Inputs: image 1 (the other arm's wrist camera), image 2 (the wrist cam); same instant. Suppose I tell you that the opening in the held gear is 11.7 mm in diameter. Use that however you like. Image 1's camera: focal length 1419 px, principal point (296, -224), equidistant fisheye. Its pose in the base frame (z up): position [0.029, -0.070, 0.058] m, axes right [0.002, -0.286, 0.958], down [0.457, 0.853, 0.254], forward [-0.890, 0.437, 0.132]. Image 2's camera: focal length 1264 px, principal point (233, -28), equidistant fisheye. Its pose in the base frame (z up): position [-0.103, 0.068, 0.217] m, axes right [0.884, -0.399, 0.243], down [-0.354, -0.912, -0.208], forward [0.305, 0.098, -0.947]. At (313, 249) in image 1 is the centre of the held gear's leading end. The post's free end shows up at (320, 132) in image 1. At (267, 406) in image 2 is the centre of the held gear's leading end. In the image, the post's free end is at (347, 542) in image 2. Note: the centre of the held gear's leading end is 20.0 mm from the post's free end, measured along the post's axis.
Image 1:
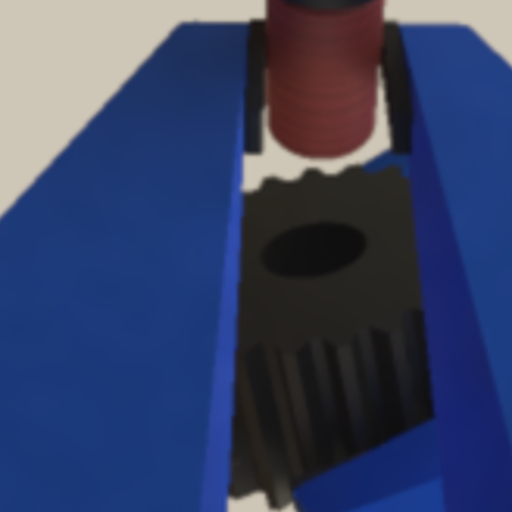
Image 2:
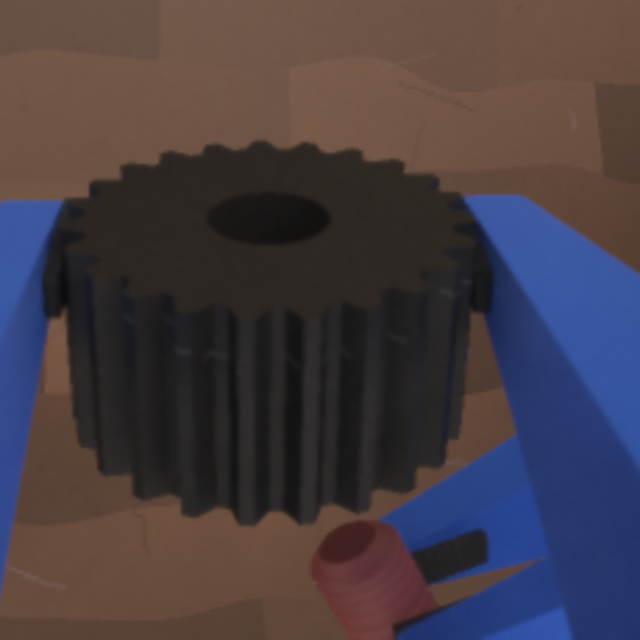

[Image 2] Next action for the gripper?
Tilt the held gear's rear end 24° to the left and 8° away from the viewer, pivoting on its leading end. Then guide it straight on.
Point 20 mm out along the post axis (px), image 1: (315, 250)
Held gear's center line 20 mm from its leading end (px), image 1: (341, 392)
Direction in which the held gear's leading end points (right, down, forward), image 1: [-0.17, -0.97, -0.20]
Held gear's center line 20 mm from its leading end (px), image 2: (268, 231)
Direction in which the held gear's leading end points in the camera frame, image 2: [0.01, 0.97, 0.24]
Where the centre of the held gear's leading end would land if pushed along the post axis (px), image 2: (345, 541)
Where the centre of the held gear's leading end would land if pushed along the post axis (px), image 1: (317, 131)
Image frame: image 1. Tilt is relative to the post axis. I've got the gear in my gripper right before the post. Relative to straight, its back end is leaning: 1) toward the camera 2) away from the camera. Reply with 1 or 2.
1
